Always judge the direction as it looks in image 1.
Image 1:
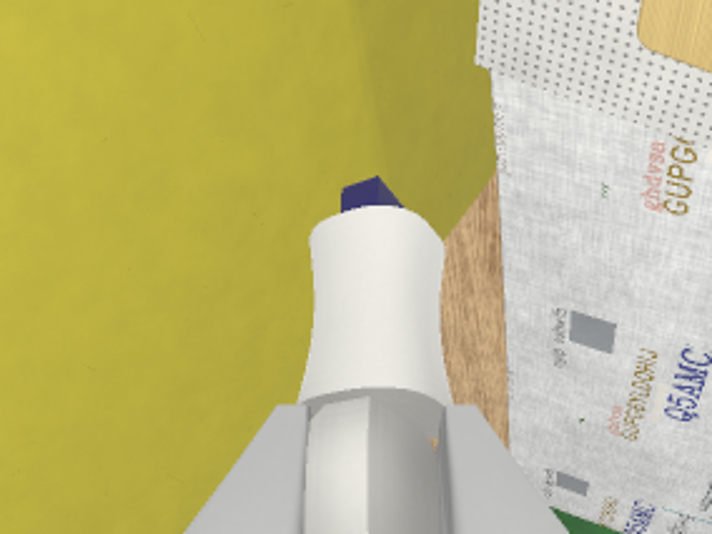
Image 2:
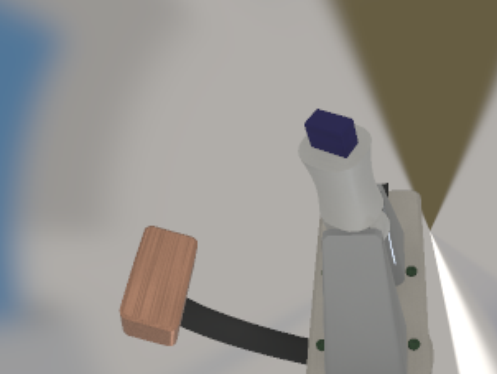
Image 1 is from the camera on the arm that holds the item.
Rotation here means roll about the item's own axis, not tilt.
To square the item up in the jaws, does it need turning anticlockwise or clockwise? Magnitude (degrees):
clockwise, 28 degrees

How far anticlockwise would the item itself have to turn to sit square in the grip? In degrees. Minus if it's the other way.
-28
